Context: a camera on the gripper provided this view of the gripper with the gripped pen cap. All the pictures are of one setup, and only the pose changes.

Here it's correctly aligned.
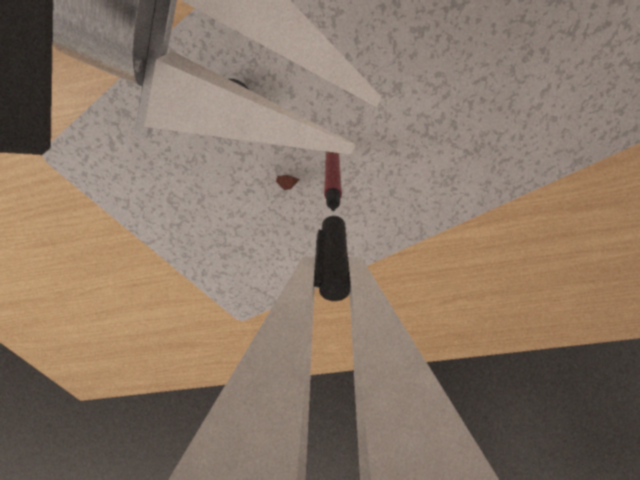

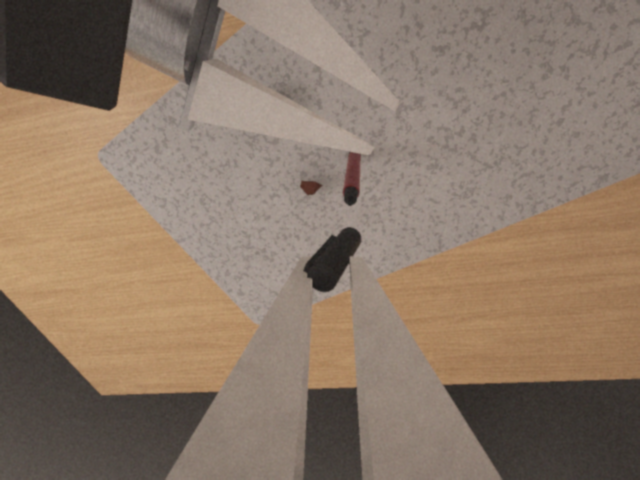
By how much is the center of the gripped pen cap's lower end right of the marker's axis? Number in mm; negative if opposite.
2
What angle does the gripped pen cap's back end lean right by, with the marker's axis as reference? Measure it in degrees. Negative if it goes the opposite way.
-12
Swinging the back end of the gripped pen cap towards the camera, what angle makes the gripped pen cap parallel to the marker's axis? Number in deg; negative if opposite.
-10
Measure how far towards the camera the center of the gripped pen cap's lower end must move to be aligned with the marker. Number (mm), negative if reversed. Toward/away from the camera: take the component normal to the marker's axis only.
7

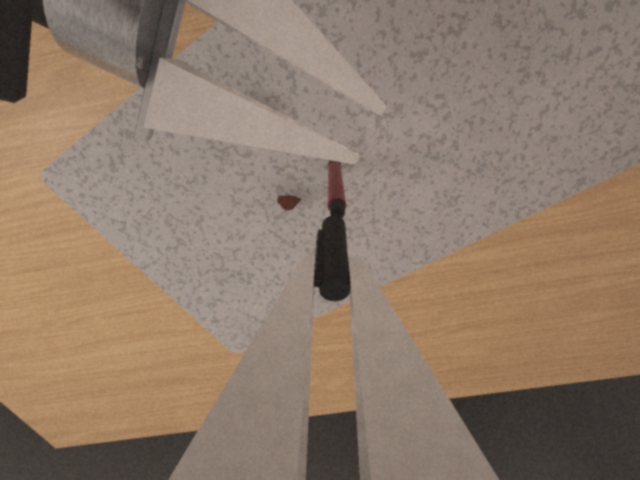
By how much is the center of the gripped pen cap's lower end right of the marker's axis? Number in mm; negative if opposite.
-3
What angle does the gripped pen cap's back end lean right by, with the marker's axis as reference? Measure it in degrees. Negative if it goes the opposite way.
-1
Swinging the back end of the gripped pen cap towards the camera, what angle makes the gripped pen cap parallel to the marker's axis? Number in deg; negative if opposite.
7
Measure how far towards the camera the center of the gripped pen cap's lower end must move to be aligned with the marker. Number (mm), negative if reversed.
1

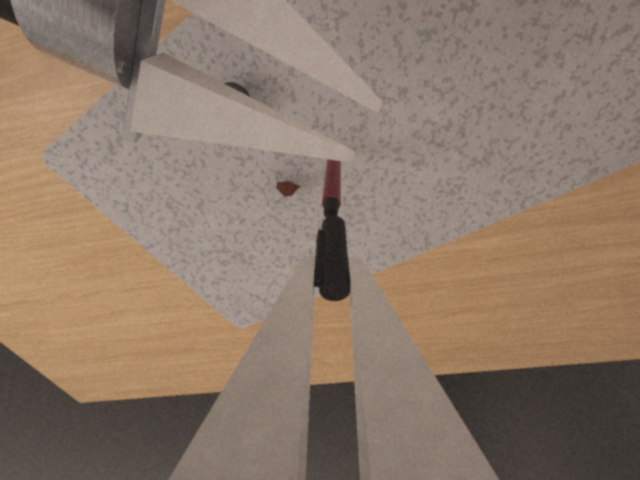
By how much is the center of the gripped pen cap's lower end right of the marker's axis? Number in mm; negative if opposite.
2
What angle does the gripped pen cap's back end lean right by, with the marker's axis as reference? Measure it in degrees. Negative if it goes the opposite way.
2
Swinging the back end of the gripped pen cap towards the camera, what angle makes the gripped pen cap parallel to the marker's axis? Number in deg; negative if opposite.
1
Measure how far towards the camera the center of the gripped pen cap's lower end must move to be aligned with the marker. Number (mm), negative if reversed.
0
